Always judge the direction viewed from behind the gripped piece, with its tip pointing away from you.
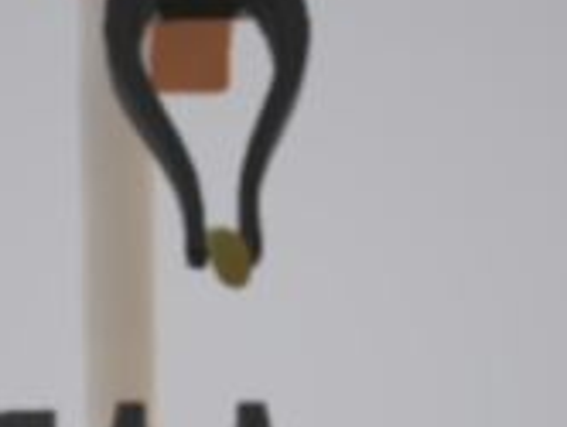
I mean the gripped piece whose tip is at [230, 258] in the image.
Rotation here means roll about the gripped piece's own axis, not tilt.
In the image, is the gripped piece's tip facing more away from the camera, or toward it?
toward
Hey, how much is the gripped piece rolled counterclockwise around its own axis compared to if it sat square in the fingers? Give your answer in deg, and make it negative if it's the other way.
-20
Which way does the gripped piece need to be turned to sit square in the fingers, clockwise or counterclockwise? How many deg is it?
counterclockwise, 20°
